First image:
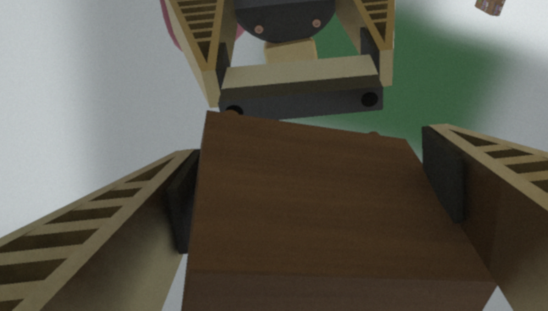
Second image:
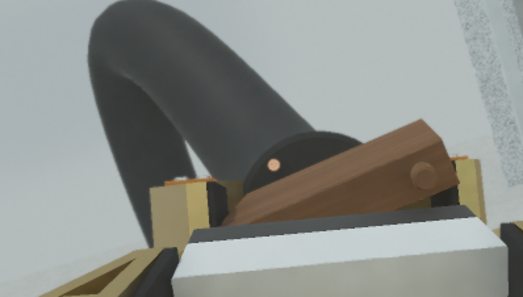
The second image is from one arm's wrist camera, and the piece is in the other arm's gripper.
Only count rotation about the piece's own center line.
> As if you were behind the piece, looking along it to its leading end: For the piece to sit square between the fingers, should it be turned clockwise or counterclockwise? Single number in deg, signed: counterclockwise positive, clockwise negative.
20

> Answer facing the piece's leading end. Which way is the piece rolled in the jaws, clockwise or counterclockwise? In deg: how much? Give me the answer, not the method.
counterclockwise, 20 degrees

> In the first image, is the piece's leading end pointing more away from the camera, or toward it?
away
